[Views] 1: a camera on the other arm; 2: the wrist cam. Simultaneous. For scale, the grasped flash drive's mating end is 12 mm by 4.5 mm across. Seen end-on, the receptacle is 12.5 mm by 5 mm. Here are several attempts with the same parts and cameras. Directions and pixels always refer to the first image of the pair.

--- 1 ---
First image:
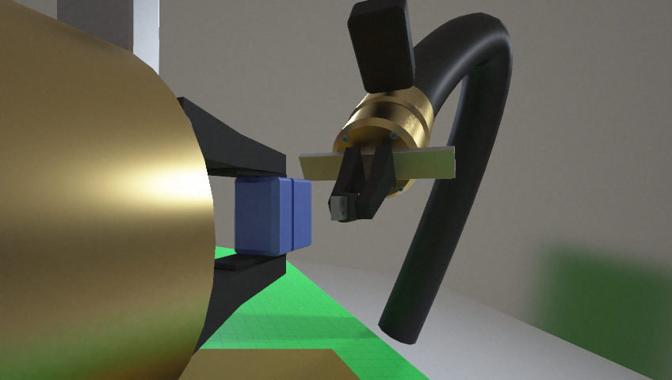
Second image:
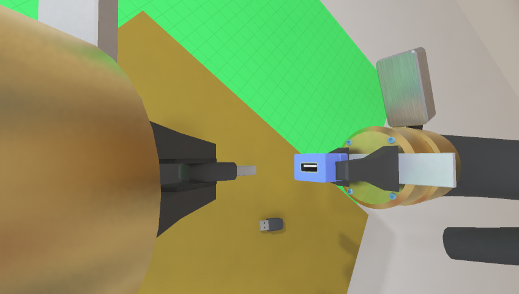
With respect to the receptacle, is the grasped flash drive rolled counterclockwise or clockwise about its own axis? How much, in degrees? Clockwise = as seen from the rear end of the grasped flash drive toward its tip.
0 degrees

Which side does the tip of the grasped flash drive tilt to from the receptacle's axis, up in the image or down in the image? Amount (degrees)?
0 degrees

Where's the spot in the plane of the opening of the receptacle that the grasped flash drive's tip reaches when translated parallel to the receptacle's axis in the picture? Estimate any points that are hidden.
(291,212)

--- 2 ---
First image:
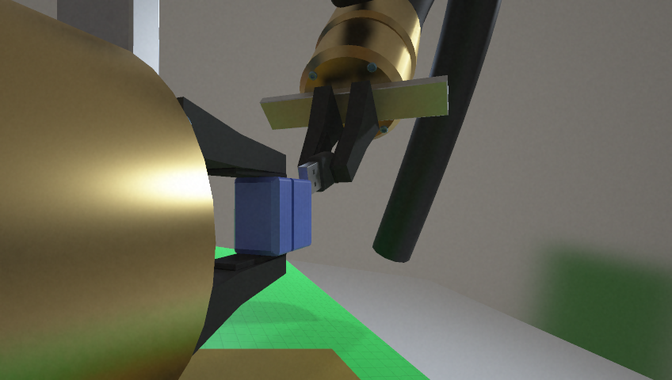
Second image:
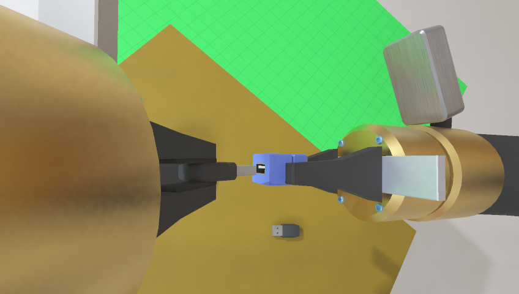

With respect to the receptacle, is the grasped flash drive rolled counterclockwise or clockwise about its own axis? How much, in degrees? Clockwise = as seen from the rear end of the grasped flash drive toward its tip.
0 degrees

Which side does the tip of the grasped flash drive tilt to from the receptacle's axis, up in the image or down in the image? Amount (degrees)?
16 degrees down

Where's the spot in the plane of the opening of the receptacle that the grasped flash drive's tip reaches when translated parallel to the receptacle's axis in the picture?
(290,180)

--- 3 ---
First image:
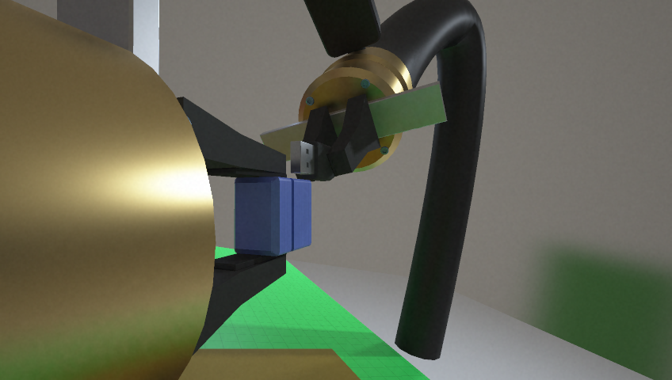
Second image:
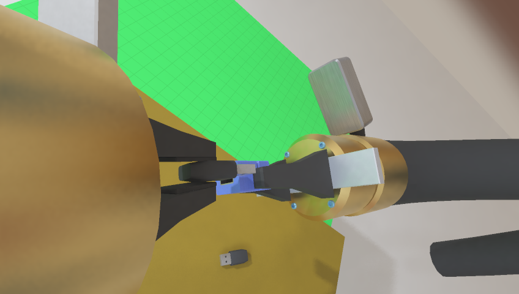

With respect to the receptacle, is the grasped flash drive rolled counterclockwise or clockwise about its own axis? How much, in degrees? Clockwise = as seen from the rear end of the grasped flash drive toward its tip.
1 degree clockwise

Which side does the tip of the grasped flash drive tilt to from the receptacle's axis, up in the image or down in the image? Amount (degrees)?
0 degrees

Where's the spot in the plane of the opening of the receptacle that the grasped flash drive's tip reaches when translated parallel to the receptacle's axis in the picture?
(295,156)

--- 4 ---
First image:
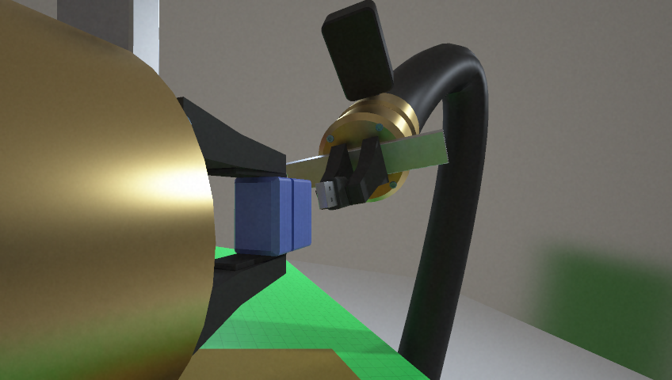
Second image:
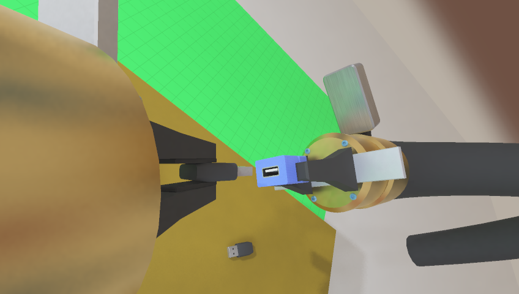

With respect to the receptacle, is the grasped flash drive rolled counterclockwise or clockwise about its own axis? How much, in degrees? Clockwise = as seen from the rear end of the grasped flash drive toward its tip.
9 degrees clockwise

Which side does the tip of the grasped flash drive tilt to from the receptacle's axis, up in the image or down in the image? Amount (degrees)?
4 degrees down

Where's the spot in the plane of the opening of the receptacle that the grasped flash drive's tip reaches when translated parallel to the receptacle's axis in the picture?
(291,195)
